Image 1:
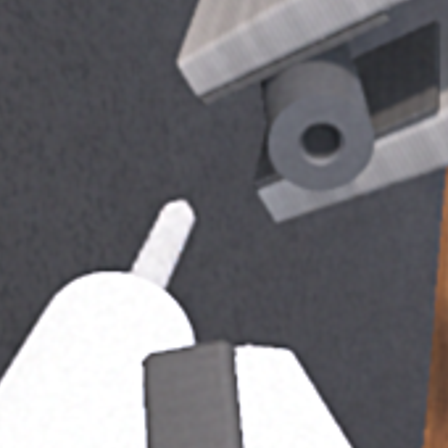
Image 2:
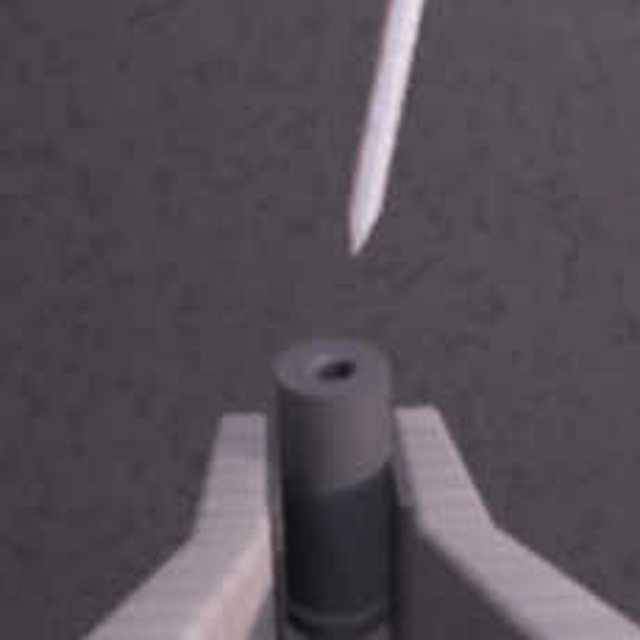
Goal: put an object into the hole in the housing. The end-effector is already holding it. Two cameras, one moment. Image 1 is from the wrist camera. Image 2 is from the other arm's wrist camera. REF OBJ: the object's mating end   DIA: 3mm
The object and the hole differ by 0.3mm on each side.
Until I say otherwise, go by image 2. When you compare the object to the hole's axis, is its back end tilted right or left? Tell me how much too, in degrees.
right, 11.1 deg
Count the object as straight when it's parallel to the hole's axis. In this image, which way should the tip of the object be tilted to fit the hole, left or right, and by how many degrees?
Right, 11.1 degrees
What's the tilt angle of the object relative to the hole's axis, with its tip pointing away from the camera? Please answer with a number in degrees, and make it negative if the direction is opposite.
-3.0
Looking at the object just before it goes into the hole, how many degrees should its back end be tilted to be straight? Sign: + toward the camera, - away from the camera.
+3.0°
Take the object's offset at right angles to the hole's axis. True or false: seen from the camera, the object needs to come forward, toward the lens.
True
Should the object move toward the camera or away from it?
toward
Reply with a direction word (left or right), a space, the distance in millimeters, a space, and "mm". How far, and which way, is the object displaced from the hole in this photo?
right 2 mm
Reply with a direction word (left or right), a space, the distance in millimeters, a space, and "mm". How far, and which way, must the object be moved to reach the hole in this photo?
left 2 mm
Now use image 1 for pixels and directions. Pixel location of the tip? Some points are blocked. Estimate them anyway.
(184, 203)
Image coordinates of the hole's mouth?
(321, 143)
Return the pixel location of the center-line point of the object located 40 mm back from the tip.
(101, 377)
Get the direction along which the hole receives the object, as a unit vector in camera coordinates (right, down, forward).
[0.08, -0.41, 0.91]
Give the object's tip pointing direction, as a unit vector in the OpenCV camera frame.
[0.22, -0.27, 0.94]
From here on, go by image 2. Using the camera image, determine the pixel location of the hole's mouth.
(332, 367)
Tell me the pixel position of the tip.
(353, 253)
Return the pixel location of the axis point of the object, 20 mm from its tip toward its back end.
(397, 35)
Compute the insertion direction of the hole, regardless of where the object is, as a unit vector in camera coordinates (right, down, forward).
[-0.02, 0.79, 0.61]
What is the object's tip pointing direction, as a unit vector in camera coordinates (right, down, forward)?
[-0.21, 0.81, 0.55]
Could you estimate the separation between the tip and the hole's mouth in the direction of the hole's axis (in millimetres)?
4 mm
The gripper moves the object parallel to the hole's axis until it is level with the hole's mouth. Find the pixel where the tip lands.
(353, 294)
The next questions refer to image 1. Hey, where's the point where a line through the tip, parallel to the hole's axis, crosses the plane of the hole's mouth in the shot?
(184, 184)
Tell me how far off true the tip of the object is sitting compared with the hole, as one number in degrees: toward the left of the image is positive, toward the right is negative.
-6.8°
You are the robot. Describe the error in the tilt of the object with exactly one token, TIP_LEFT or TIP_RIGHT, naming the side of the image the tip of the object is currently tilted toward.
TIP_RIGHT
